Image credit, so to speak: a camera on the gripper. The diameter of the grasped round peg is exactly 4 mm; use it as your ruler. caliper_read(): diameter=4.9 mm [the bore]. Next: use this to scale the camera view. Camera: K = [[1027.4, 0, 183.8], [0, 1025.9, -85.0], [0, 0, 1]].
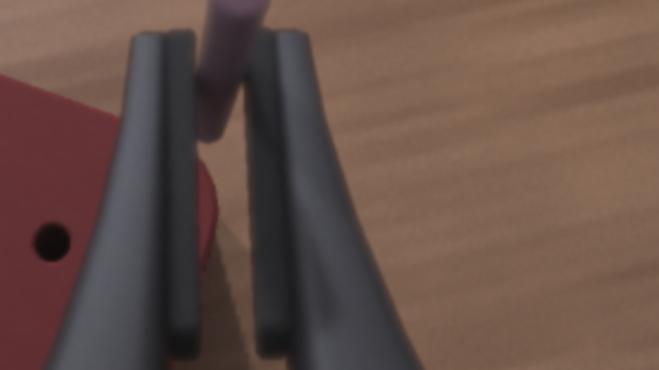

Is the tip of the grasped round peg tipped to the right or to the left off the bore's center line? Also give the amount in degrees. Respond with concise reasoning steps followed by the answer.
Tip at [207, 125]
30 mm back along its center line: [223, 60]
If it were straight, that would be at [216, 41]
The difference has a component of 7.2 px to the right
At about 11.95 px/mm, that's 7.2 / 11.95 = 0.6 mm
Its tail end leans asin(0.6 / 30) = 1° that way, so its tip points to the left
Answer: 1° left

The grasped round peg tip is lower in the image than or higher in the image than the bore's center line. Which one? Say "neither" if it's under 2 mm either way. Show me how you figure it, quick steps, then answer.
Tip at [207, 125], bore at [52, 243]
Gap along the axis ≈ 31.4 mm
Pushed straight in, it lands at [201, 179]
Its miss has a component of 63.7 px toward the top of the picture
Scale that way ≈ 7.53 px/mm
Offset = 63.7 / 7.53 = 8.5 mm
Answer: higher

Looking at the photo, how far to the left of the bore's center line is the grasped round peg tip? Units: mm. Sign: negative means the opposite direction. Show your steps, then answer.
Tip at [207, 125], bore at [52, 243]
Gap along the axis ≈ 31.4 mm
Pushed straight in, it lands at [201, 179]
Its miss has a component of 148.1 px to the right
Scale that way ≈ 7.34 px/mm
Offset = 148.1 / 7.34 = 20.2 mm
Answer: -20.2

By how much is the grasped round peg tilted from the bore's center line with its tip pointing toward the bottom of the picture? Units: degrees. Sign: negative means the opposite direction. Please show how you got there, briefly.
Tip at [207, 125]
30 mm back along its center line: [223, 60]
If it were straight, that would be at [216, 41]
The difference has a component of 19.2 px toward the bottom of the picture
At about 11.48 px/mm, that's 19.2 / 11.48 = 1.7 mm
Its tail end leans asin(1.7 / 30) = 3° that way, so its tip points toward the top of the picture
Answer: -3
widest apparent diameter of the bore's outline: 39 px
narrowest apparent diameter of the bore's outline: 36 px
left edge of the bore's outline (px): [33, 243]
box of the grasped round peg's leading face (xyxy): [189, 107, 225, 144]
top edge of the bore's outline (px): [53, 224]
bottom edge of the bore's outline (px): [51, 262]
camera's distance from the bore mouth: 14.6 cm
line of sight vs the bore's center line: 10°
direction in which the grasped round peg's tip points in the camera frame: [-0.02, 0.37, 0.93]
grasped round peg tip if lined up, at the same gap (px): [19, 204]
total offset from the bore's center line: 21.9 mm
